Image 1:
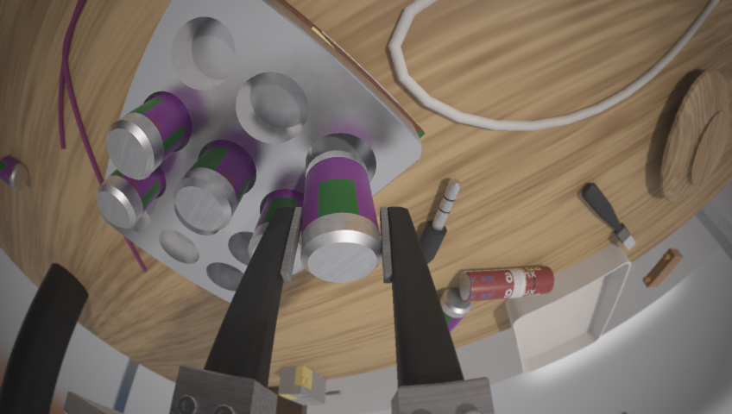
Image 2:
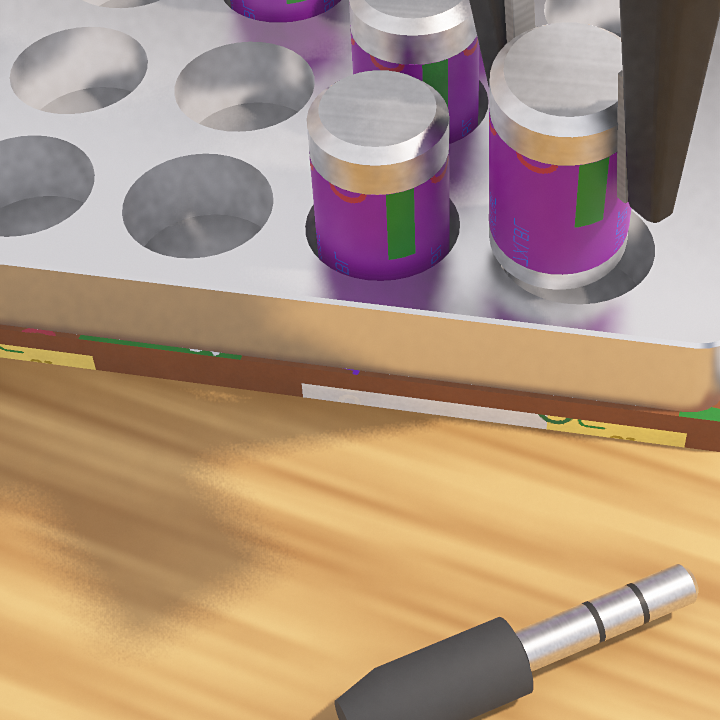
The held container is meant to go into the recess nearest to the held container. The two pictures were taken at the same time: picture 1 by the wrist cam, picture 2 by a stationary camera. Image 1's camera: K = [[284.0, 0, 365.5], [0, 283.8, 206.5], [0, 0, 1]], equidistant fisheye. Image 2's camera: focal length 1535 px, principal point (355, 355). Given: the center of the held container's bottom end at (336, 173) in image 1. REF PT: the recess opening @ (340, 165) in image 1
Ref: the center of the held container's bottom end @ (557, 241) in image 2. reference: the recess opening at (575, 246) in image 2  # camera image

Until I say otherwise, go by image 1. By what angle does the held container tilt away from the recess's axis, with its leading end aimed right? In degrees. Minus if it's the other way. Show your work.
Leading end at (336, 173)
30 mm back along its center line: (340, 234)
If it were straight, that would be at (329, 228)
The difference has a component of 11.3 px right
At about 3.47 px/mm, that's 11.3 / 3.47 = 3.3 mm
Its tail end leans asin(3.3 / 30) = 6° that way, so its leading end points left
Answer: -6
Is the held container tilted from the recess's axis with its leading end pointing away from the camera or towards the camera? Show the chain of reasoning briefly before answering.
Leading end at (336, 173)
30 mm back along its center line: (340, 234)
If it were straight, that would be at (329, 228)
The difference has a component of 5.9 px away from the camera
At about 2.54 px/mm, that's 5.9 / 2.54 = 2.3 mm
Its tail end leans asin(2.3 / 30) = 4° that way, so its leading end points towards the camera
Answer: Towards
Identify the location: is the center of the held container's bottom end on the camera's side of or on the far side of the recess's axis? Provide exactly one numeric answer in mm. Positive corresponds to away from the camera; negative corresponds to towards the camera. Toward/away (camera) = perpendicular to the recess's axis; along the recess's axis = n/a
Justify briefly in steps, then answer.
Image 1: leading end at (336, 173), recess at (340, 165)
Image 2: leading end at (557, 241), recess at (575, 246)
Let g be the gap along the axis, d the offset away from image 1's camera, and s the offset to the right in image 1
s ≈ -1.2 mm
In image 1 it looks 3.0 mm out along the axis: 0.49 g + 0.87 d + 0.01 s = 3.0
In image 2 it looks 0.6 mm out along the axis: 0.71 g - 0.39 d - 0.59 s = 0.6
Solving: g = 1.3 mm, d = 2.7 mm
Answer: 2.7
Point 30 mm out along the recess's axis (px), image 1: (335, 218)
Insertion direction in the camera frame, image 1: [-0.02, -0.61, 0.79]
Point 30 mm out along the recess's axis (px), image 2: (587, 105)
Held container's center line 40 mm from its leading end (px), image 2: (568, 71)
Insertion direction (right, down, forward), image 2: [0.04, 0.66, 0.75]
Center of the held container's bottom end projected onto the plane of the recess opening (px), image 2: (556, 247)
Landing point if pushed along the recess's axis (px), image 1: (336, 171)
